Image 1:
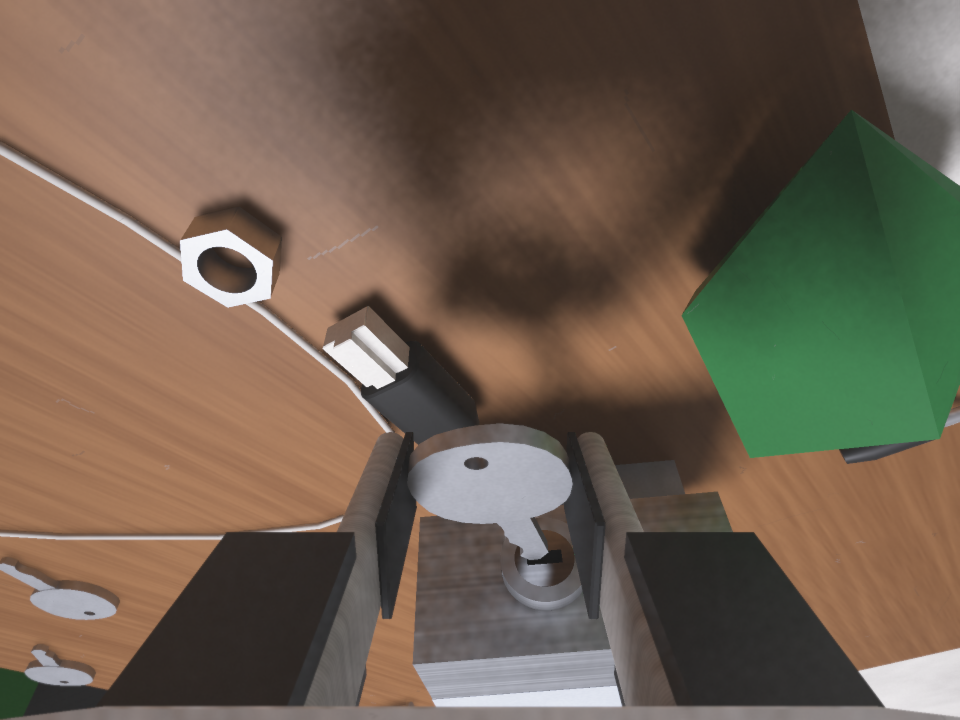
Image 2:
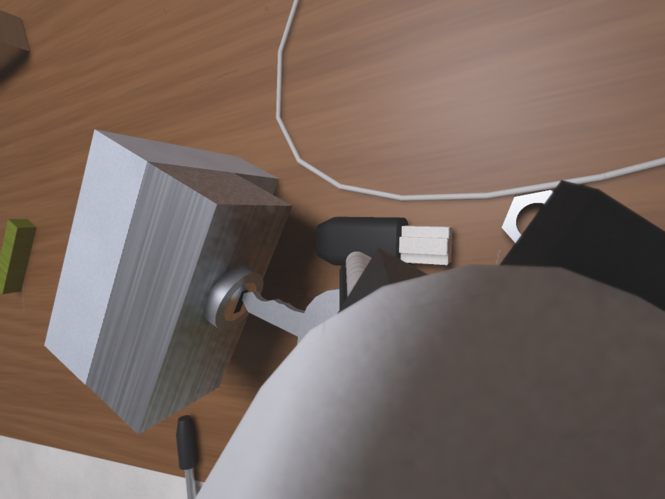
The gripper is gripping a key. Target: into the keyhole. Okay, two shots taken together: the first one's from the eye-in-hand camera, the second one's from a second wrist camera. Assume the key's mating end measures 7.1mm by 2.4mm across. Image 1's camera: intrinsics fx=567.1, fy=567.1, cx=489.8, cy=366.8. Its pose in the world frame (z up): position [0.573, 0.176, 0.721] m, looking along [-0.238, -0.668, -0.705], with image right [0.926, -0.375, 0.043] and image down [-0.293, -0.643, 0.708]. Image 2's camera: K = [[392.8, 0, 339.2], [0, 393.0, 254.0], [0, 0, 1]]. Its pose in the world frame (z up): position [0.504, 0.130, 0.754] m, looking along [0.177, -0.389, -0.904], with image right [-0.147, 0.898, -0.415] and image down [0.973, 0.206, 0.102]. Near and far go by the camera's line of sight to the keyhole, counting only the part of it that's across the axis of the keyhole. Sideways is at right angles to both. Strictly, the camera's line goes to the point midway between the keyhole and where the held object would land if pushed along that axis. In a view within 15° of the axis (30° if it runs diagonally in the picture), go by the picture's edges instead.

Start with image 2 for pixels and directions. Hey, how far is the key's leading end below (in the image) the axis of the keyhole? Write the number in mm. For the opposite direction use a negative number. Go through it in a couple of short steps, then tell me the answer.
Tip at (245, 296), keyhole at (240, 301)
Gap along the axis ≈ 0.4 mm
Pushed straight in, it lands at (244, 295)
Its miss has a component of 7.4 px up in the image
Scale that way ≈ 3.5 px/mm
Offset = 7.4 / 3.5 = 2.1 mm
=> -2.1
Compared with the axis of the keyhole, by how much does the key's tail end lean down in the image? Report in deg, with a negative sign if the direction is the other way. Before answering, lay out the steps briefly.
Tip at (245, 296)
20 mm back along its center line: (300, 322)
If it were straight, that would be at (299, 333)
The difference has a component of 9.6 px up in the image
At about 3.73 px/mm, that's 9.6 / 3.73 = 2.6 mm
Its tail end leans asin(2.6 / 20) = 7° that way, so its tip points down in the image
=> -7
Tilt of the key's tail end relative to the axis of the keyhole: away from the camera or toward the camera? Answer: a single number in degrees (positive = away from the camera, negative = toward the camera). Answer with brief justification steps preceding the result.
If it were straight, the key would be seen about 63° from end-on
It's seen about 54° from end-on
Its tail end leans 63 - 54 = 9° toward the camera, so its tip points away from the camera
=> -9
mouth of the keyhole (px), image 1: (544, 557)
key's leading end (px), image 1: (534, 554)
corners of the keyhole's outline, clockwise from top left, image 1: (526, 552), (561, 549), (562, 562), (527, 565)
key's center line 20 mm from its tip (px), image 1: (511, 515)
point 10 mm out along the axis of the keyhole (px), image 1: (543, 535)
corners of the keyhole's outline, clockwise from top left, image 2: (241, 291), (248, 289), (239, 311), (233, 313)
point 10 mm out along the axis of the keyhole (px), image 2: (266, 319)
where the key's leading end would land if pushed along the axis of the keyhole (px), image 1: (534, 555)
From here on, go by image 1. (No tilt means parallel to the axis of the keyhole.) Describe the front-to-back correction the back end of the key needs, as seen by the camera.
Leaning away from the camera
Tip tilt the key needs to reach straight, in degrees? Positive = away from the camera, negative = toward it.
-4°
